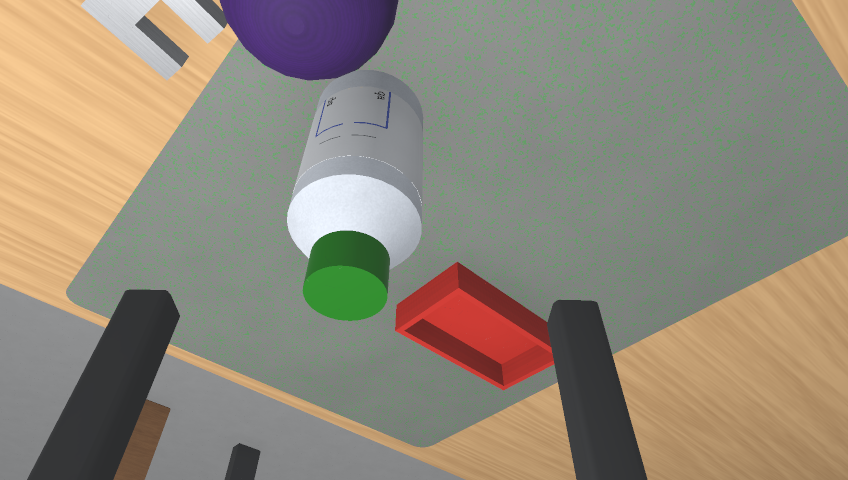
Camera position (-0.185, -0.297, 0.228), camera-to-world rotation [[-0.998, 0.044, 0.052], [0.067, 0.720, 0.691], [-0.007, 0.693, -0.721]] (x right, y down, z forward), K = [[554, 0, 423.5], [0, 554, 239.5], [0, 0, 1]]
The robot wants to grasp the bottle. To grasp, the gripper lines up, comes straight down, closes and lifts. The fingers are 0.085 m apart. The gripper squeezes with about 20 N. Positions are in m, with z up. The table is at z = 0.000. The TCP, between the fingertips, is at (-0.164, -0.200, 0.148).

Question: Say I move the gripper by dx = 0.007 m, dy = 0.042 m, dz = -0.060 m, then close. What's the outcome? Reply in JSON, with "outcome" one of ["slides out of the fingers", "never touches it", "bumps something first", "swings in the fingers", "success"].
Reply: {"outcome": "success"}
